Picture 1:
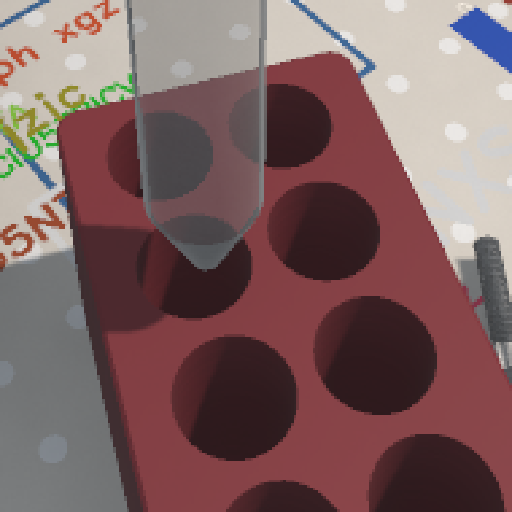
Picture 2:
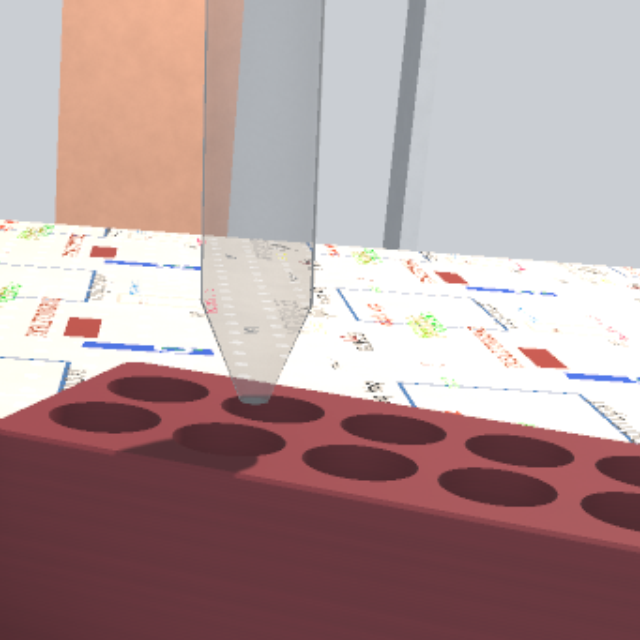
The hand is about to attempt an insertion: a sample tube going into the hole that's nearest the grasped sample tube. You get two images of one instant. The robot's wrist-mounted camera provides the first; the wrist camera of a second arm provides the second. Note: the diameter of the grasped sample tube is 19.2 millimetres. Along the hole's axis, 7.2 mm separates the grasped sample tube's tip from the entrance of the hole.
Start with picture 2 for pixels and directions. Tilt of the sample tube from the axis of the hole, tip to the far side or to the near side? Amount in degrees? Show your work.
If it were straight, the sample tube would be seen about 75° from end-on
It's seen about 76° from end-on
Its upper end leans 76 - 75 = 1° to the far side, so its tip points to the near side
Answer: Near side, 1°

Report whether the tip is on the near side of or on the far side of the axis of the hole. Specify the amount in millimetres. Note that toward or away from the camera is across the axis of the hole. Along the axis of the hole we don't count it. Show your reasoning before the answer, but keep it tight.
Picture 2: tip at (253, 400), hole at (229, 438)
Picture 1: tip at (206, 257), hole at (194, 264)
Let g be the gap along the axis, d the offset away from picture 2's camera, and s the offset to the right in picture 2
s ≈ 3.7 mm
In picture 2 it looks 6.9 mm out along the axis: 0.96 g + 0.29 d = 6.9
In picture 1 it looks 2.0 mm across the axis (right is positive): 0.84 d + 0.54 s = 2.0
Solving: g = 7.2 mm, d = 0.0 mm
Answer: 0.0 mm

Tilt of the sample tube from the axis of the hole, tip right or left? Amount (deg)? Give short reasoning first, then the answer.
Tip at (253, 400)
50 mm back along its center line: (262, 103)
If it were straight, that would be at (277, 105)
The difference has a component of 15.2 px left
At about 6.14 px/mm, that's 15.2 / 6.14 = 2.5 mm
Its upper end leans asin(2.5 / 50) = 3° that way, so its tip points right
Answer: Right, 3°

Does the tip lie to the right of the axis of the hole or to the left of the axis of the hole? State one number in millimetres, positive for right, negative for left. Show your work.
Tip at (253, 400), hole at (229, 438)
Gap along the axis ≈ 7.2 mm
Pushed straight in, it lands at (250, 440)
Its miss has a component of 21.4 px right
Scale that way ≈ 5.72 px/mm
Offset = 21.4 / 5.72 = 3.7 mm
Answer: 3.7
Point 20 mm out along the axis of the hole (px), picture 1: (192, 197)
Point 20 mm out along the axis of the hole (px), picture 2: (237, 327)
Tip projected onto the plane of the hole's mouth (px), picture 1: (206, 280)

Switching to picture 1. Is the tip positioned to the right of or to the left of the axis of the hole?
Right
